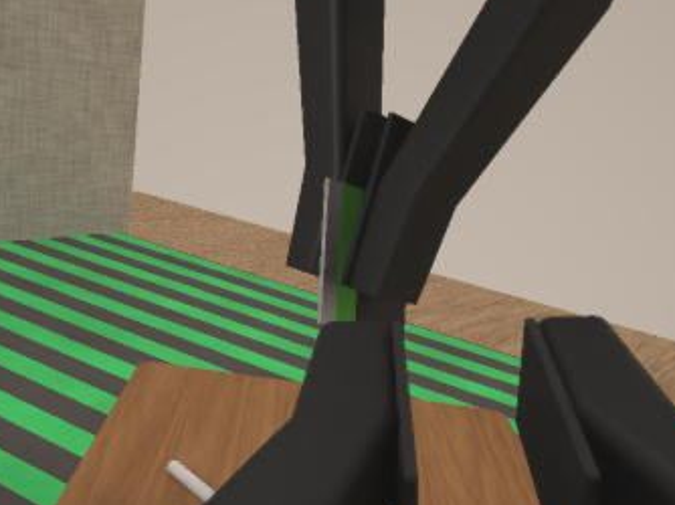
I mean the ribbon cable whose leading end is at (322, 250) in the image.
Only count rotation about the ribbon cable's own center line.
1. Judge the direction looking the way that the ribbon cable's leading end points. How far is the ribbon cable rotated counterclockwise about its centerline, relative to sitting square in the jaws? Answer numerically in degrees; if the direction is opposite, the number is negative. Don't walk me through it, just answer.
-16

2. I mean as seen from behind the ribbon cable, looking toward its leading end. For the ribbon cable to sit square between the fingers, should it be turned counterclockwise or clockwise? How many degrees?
16° counterclockwise

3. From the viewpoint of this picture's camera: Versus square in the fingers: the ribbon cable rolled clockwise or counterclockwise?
Counterclockwise

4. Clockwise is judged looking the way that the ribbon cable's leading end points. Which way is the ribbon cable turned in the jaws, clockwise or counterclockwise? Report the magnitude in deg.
16° clockwise
